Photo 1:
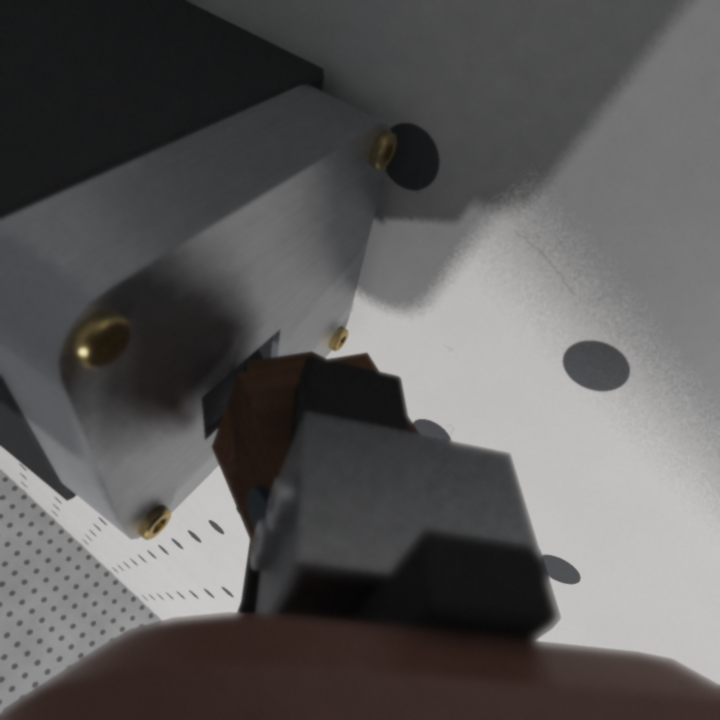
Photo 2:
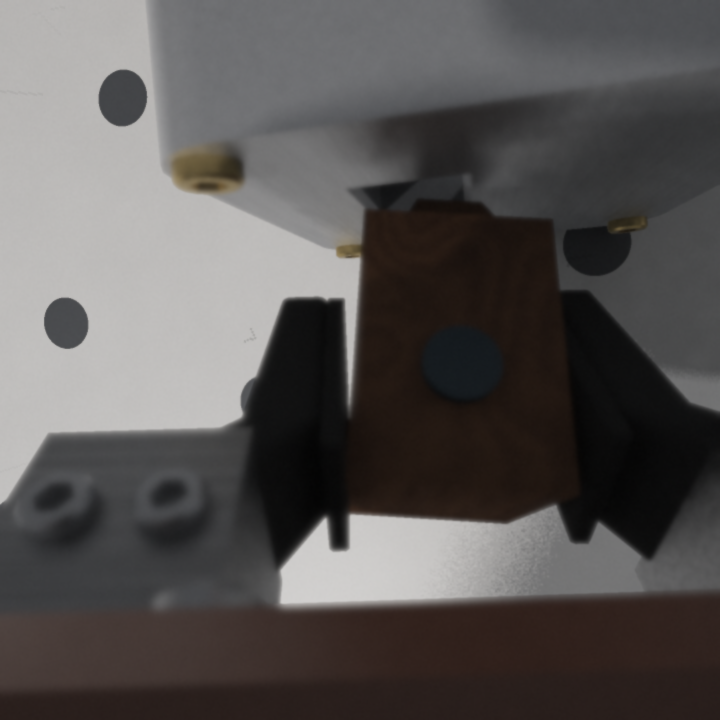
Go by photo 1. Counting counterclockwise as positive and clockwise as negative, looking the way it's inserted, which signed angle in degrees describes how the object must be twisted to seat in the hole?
12°
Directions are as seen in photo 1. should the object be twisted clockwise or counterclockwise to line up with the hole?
counterclockwise
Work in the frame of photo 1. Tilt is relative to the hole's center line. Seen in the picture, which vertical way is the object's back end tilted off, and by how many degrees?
Down, 25°
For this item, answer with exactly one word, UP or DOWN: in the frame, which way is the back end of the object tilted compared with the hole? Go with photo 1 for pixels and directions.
DOWN
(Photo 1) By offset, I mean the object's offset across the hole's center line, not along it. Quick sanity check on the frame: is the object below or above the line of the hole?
Above
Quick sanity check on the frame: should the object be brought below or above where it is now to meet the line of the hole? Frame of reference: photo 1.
Below
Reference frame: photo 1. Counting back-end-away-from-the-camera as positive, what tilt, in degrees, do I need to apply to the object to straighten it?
14 degrees
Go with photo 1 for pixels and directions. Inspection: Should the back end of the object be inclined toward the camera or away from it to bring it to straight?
The back end should be inclined 14° away from the camera.
